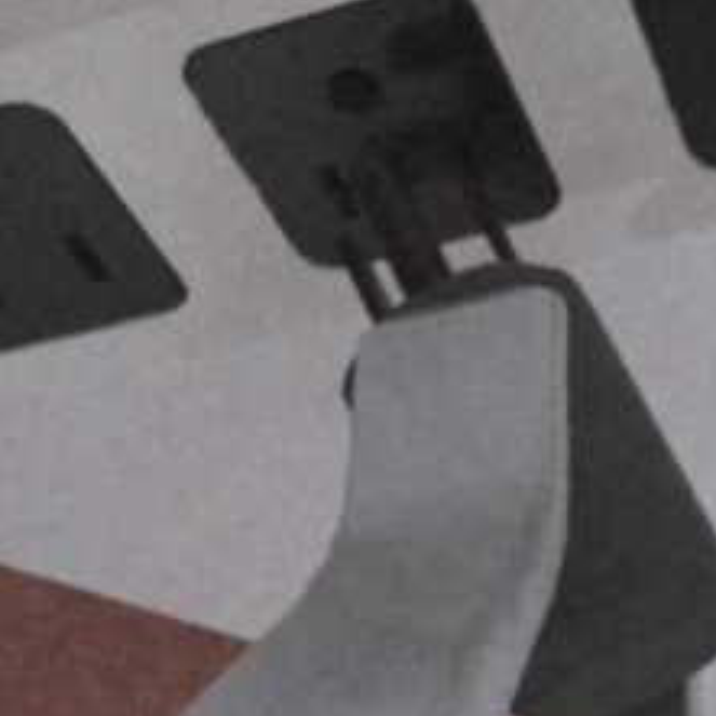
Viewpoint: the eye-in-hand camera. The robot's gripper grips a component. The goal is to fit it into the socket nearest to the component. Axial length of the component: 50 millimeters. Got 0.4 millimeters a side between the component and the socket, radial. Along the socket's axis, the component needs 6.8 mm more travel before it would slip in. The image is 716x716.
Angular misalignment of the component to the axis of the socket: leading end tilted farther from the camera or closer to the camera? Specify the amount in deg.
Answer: closer, 12°
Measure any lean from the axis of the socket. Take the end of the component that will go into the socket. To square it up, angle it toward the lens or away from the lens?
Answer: Away from the lens
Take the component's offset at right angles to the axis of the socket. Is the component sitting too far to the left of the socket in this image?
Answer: No
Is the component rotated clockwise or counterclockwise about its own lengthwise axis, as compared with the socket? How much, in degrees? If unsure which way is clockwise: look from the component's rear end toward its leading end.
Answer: 0°
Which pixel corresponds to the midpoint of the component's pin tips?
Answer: (391, 194)
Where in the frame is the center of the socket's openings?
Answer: (378, 138)
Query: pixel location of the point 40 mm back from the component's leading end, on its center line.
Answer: (583, 573)
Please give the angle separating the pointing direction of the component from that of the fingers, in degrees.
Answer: 29°
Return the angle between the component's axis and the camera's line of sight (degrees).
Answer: 60°
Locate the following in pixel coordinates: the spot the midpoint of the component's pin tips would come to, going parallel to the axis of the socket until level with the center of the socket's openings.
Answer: (395, 143)
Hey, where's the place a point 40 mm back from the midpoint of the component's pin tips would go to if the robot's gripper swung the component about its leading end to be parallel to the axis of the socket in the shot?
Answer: (363, 561)
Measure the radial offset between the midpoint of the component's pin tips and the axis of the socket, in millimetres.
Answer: 1.6 mm
